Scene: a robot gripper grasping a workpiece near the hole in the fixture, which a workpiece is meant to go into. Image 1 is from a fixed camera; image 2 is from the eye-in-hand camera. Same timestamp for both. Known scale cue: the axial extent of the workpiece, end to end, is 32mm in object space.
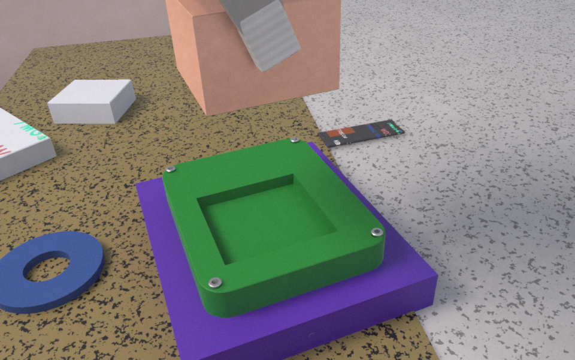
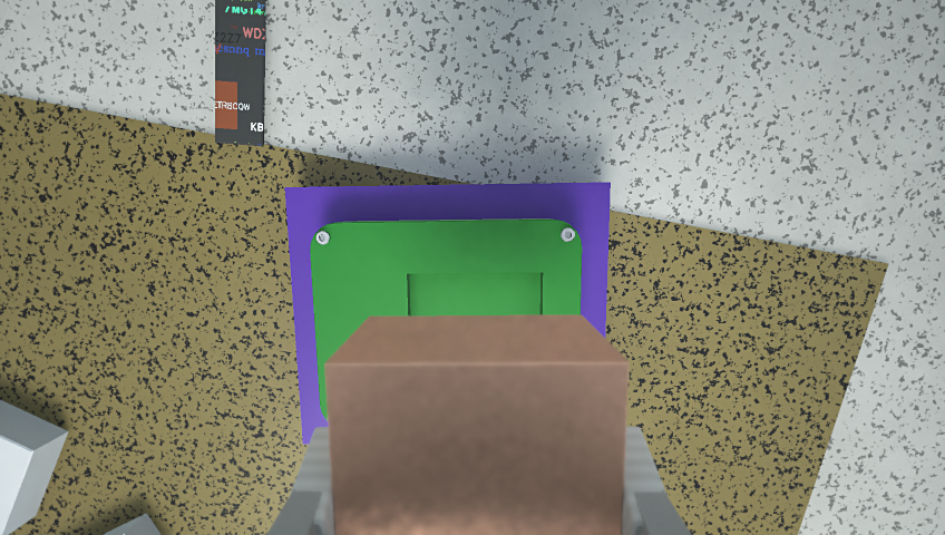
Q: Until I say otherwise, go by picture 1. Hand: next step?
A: It's lined up and straight, so slide it straight in.
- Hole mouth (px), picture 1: (263,213)
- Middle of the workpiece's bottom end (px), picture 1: (253,78)
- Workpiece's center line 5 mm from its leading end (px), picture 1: (252,65)
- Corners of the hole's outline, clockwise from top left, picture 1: (196,198), (293,173), (338,231), (225,265)
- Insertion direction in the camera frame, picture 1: [0.04, 0.83, 0.55]
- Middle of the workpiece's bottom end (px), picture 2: (475,414)
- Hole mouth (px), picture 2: (475,338)
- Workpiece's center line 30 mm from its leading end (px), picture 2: (476,495)
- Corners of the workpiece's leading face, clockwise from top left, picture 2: (369,315), (581,314), (576,508), (378,507)
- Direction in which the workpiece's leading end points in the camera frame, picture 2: [0.03, -0.15, 0.99]
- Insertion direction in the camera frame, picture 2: [0.03, -0.15, 0.99]
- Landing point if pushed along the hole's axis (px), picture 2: (475,337)
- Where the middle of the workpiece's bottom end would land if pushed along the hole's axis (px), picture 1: (264,213)
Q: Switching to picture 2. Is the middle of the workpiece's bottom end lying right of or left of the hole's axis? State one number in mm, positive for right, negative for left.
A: 0.0
